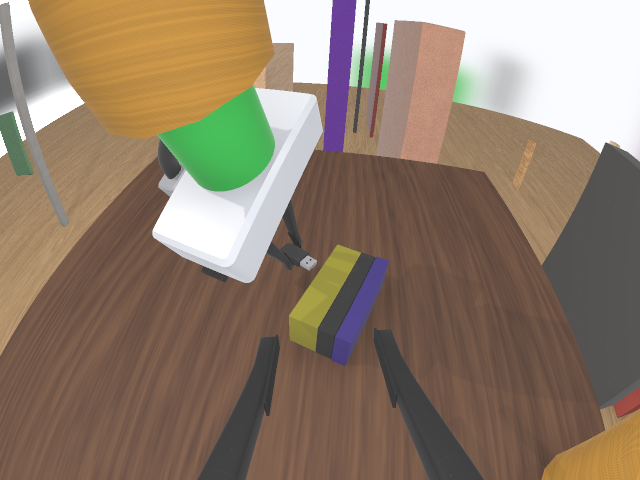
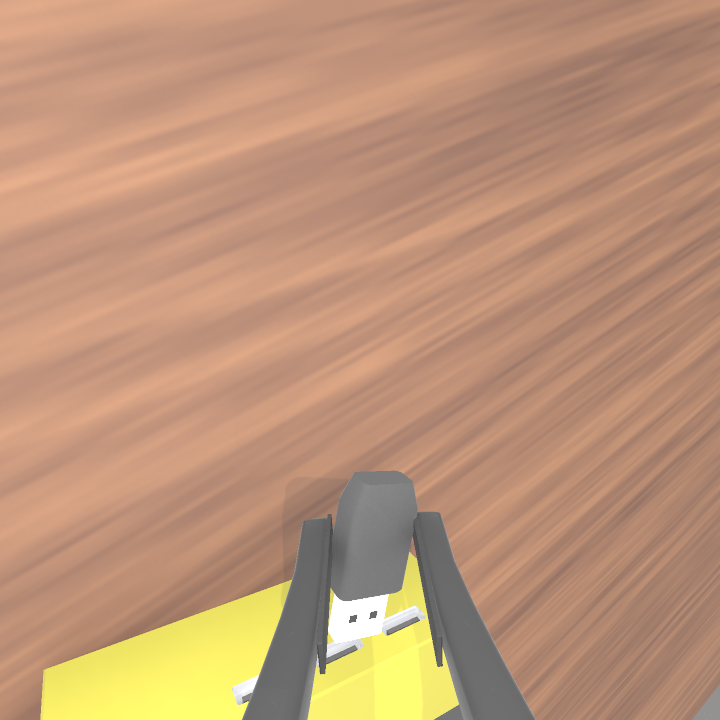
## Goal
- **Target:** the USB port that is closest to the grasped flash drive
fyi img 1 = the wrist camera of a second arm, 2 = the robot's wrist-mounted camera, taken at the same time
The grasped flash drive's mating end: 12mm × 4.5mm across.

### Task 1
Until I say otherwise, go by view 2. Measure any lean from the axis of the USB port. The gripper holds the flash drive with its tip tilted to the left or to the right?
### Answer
The tip is tilted to the left.
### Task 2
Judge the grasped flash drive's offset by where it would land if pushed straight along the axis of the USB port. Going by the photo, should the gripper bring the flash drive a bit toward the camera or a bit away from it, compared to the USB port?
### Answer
A bit away from the camera, 4.5 mm.
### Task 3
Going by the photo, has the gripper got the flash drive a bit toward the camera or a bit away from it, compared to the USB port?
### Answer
A bit toward the camera, 4.5 mm.
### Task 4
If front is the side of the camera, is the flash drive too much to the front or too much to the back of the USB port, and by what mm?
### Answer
Too much to the front, 4.5 mm.
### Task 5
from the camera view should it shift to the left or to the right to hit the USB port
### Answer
to the left
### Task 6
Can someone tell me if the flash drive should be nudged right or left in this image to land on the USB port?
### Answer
It should be nudged left.
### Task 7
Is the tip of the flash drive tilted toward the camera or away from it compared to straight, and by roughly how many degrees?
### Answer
Toward the camera, 6°
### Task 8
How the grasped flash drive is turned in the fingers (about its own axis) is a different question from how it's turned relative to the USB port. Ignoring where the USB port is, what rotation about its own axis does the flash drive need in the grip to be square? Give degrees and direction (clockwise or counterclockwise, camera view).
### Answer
28° clockwise
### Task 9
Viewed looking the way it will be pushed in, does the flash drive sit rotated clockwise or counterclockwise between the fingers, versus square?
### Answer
counterclockwise
